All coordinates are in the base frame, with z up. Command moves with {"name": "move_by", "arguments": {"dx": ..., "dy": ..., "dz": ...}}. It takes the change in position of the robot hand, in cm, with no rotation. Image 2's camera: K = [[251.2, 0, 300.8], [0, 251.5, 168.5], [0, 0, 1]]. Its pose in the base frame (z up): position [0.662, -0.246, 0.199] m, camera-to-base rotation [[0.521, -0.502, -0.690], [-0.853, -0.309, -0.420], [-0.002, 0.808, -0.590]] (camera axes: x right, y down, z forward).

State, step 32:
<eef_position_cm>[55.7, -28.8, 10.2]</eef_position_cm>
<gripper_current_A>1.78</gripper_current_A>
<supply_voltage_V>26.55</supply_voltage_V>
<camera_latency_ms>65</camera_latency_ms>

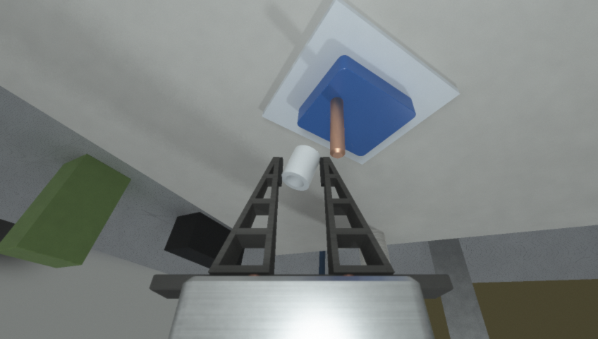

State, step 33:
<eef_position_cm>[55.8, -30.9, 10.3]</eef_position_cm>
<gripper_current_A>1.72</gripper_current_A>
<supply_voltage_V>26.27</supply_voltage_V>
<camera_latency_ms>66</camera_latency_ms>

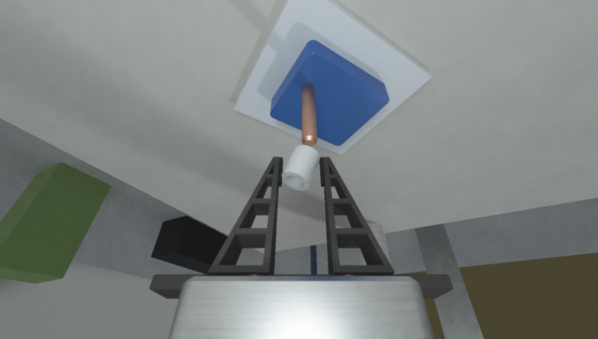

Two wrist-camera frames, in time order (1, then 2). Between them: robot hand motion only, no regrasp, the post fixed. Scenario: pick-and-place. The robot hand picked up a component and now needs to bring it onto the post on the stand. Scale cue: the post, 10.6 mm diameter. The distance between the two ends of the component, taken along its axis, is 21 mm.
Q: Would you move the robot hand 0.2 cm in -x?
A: {"name": "move_by", "arguments": {"dx": -0.2, "dy": 0.0, "dz": 0.0}}
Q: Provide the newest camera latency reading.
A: 66 ms
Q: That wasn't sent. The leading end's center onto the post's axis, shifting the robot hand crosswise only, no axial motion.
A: {"name": "move_by", "arguments": {"dx": -0.3, "dy": -0.4, "dz": 0.0}}
